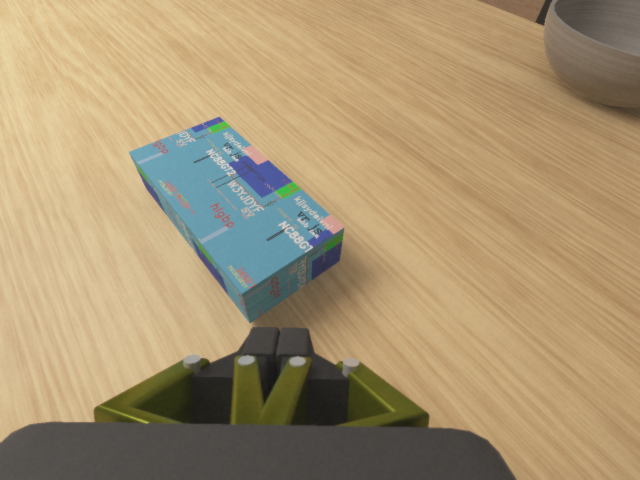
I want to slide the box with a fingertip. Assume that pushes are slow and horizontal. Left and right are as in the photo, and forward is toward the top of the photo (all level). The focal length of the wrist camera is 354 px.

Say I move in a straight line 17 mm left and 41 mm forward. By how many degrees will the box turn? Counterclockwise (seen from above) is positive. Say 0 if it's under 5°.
0

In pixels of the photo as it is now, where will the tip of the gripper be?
(247, 260)

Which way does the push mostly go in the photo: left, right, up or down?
up

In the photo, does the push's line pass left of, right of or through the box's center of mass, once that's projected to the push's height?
Through it

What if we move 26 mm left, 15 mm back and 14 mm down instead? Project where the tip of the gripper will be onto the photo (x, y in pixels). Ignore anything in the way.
(205, 410)
